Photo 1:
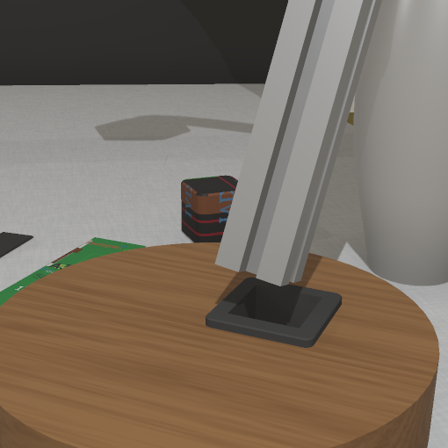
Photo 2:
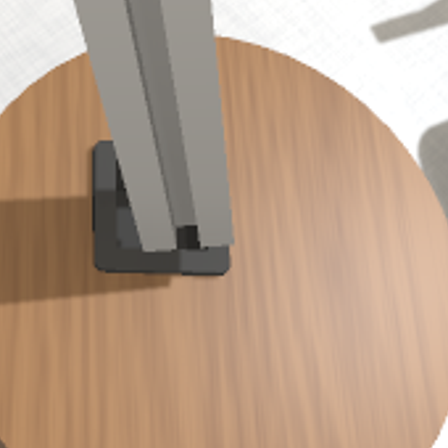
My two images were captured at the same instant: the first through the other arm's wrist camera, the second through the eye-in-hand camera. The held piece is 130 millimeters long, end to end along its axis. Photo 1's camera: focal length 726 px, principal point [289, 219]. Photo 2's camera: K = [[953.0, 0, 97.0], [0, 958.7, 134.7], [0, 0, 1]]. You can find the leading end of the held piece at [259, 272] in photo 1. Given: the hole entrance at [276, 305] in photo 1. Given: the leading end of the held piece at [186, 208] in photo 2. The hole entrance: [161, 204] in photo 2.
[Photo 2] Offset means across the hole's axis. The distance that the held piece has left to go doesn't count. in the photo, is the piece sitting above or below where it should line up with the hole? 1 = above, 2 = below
2

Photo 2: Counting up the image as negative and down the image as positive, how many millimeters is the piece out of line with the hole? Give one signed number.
+5 mm

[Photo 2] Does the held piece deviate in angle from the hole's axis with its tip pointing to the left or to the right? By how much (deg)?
Right, 18°

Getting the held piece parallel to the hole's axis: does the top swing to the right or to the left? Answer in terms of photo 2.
Right

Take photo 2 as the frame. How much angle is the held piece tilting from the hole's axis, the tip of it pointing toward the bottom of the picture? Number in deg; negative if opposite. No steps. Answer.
+8

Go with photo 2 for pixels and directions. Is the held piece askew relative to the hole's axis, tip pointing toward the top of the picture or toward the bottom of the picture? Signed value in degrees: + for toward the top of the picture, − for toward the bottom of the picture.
-8
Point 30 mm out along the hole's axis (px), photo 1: [280, 208]
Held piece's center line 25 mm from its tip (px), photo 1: [283, 188]
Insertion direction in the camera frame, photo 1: [-0.04, 0.94, 0.33]
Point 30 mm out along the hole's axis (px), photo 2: [192, 155]
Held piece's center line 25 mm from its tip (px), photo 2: [175, 150]
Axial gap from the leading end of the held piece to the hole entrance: 11 mm
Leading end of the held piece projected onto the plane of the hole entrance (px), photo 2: [175, 223]
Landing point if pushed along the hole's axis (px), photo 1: [258, 306]

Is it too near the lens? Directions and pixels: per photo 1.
Yes

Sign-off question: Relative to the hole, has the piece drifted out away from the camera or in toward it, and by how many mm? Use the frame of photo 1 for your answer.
In toward the camera, 1 mm
